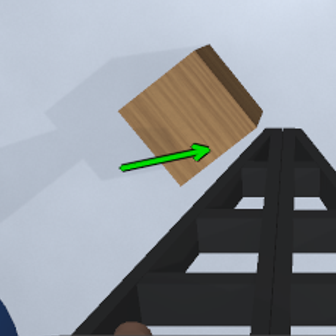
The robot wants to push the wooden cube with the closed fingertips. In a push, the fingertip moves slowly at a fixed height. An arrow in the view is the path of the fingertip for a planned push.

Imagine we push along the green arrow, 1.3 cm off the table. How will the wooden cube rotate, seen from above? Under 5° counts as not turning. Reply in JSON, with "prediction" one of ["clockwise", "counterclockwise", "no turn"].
{"prediction": "counterclockwise"}
